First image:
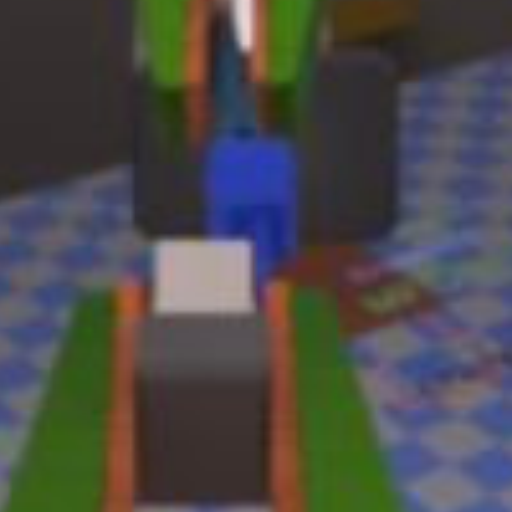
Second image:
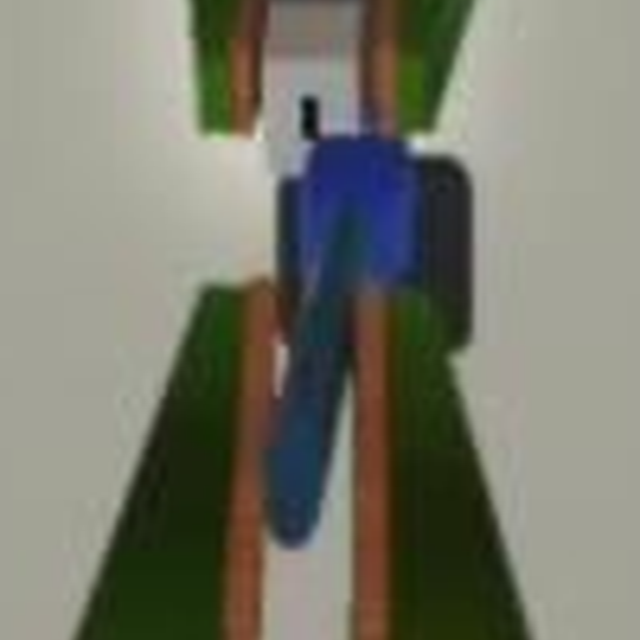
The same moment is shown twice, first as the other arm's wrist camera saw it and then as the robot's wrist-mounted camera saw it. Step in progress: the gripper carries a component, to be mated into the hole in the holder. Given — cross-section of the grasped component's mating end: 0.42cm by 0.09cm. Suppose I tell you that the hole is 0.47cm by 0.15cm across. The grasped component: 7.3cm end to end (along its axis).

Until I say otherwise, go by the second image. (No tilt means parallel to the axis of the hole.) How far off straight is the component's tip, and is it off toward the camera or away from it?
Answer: 5.9°, away from the camera
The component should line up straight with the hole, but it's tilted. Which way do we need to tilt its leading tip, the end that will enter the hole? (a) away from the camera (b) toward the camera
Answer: b
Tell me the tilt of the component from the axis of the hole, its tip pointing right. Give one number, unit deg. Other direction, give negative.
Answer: +3.7
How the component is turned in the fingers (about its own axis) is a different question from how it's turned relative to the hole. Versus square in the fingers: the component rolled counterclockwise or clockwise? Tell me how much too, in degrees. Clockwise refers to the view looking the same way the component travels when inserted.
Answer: Unclear from this view: somewhere between 19.0° clockwise and 15.0° counterclockwise. I'd look again from closer, or from another side.
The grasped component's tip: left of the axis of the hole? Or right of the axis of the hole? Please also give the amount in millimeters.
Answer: 7 mm right
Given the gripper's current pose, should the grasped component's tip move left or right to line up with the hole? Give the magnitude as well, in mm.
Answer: 7 mm left
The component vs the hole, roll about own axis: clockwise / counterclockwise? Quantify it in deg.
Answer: Unclear from this view: probably between 20.0° clockwise and 14.0° counterclockwise. A closer look or another angle would help.
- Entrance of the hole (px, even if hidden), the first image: [203, 293]
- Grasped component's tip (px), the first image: [268, 289]
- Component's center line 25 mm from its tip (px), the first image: [249, 187]
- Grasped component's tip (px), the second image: [377, 121]
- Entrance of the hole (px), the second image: [310, 118]
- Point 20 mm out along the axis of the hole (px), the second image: [298, 217]
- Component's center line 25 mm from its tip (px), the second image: [353, 220]
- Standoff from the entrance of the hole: 0 mm
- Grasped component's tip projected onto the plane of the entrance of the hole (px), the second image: [377, 120]
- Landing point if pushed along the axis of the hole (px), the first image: [268, 291]
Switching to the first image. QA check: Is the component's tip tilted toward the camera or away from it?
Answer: The tip is tilted 6.1° toward the camera.
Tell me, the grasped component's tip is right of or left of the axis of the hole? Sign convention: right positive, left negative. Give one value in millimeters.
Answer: +7
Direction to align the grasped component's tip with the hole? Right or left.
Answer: Left
